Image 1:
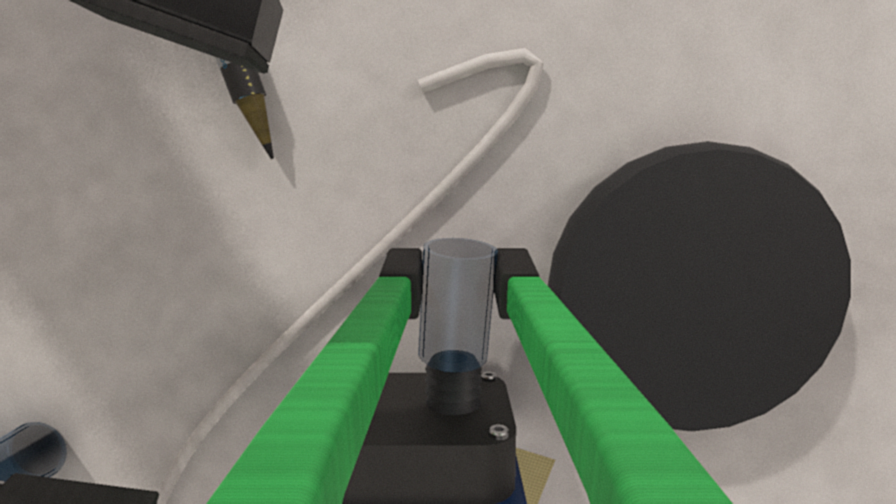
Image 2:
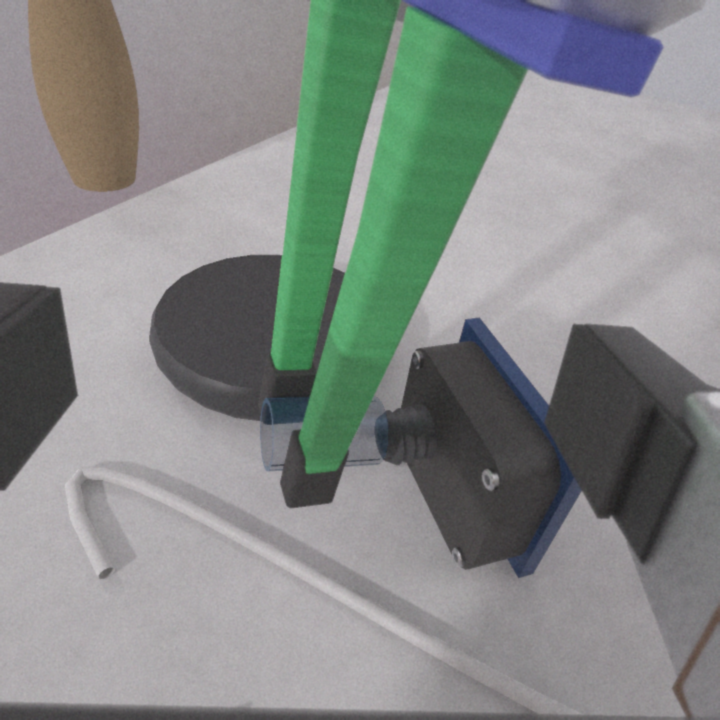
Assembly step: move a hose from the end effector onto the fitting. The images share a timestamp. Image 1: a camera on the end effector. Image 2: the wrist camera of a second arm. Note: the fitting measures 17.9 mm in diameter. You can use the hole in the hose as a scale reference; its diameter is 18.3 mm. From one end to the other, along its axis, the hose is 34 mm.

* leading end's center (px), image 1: [452, 354]
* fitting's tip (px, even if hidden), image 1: [453, 357]
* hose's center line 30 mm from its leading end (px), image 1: [459, 260]
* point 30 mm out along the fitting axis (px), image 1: [453, 264]
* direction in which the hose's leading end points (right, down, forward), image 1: [-0.07, 0.95, 0.30]
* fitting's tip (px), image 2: [382, 439]
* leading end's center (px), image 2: [375, 430]
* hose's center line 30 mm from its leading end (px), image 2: [279, 434]
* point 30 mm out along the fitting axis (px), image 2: [289, 456]
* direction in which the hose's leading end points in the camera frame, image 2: [0.94, 0.01, 0.34]
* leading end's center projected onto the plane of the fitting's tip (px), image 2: [384, 428]
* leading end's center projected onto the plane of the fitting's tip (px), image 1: [452, 364]
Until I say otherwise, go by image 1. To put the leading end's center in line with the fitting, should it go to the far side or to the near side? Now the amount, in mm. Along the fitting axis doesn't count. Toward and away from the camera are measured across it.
far side, 5.3 mm
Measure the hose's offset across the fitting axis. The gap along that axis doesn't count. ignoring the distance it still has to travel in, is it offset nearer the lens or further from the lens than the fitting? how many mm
nearer the lens, 5.3 mm
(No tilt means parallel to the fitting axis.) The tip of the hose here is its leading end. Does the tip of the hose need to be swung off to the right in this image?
Yes.
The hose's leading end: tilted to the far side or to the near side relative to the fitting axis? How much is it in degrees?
far side, 7 degrees
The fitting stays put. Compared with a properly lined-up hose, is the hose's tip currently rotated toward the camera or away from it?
The tip is rotated 7° away from the camera.
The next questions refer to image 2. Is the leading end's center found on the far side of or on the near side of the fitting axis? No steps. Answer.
near side
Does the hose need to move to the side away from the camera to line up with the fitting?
Yes
